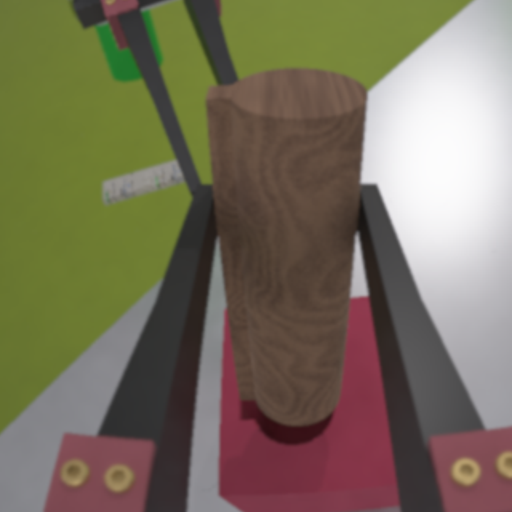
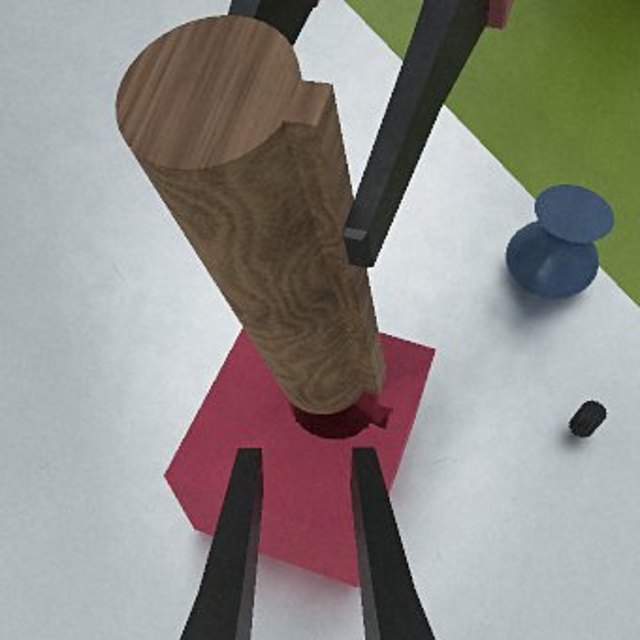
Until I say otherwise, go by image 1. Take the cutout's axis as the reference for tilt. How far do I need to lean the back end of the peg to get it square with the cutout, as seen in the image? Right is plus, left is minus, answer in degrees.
-10°
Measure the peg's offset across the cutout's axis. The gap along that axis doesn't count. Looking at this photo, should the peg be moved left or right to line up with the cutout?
It should be moved left.
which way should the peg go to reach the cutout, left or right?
left
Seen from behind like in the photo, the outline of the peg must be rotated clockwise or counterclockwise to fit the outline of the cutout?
clockwise
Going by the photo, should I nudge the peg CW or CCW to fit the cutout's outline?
Nudge it 2° CW.
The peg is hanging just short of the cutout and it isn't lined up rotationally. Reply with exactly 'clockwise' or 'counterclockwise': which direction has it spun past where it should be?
counterclockwise
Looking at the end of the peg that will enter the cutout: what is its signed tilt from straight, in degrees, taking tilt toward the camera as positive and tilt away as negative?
10°
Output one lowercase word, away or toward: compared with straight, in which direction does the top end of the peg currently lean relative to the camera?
away
